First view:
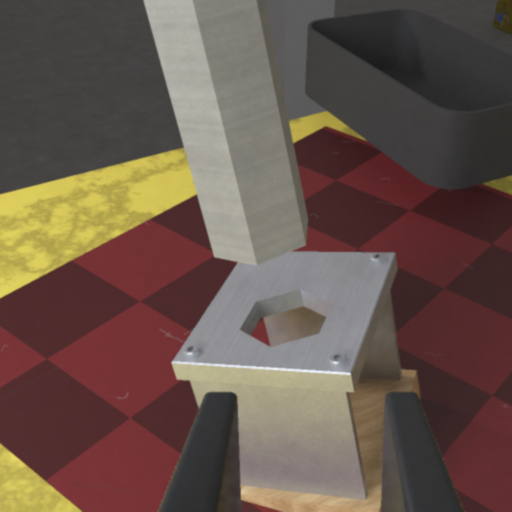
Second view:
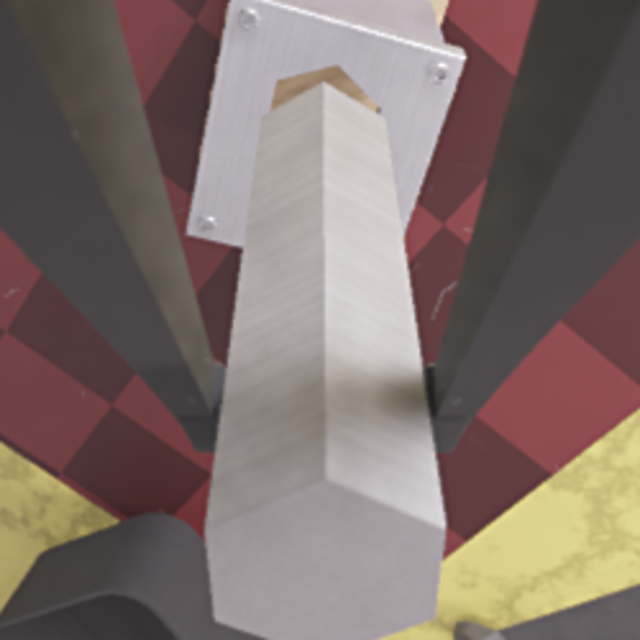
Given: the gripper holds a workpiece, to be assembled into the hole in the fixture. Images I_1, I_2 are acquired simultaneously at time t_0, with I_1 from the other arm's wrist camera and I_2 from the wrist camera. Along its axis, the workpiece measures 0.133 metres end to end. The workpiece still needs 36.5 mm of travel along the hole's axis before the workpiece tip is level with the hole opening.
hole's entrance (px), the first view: (286, 316)
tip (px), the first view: (262, 237)
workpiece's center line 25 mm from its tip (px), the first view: (245, 166)
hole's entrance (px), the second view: (321, 124)
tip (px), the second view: (323, 152)
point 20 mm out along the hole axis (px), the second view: (321, 153)
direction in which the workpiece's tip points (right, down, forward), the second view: [-0.03, -0.62, 0.79]
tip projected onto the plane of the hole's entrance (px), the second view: (323, 97)
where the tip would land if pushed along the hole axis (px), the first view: (283, 329)
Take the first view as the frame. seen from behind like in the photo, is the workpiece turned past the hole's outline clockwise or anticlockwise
anticlockwise
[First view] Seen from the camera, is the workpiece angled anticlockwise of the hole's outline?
Yes
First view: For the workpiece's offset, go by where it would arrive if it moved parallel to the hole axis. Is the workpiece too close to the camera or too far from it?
Too close
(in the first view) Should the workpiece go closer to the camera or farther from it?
Farther
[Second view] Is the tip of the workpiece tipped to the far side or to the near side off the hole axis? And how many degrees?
0°
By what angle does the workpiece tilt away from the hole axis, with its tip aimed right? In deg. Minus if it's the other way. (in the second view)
0
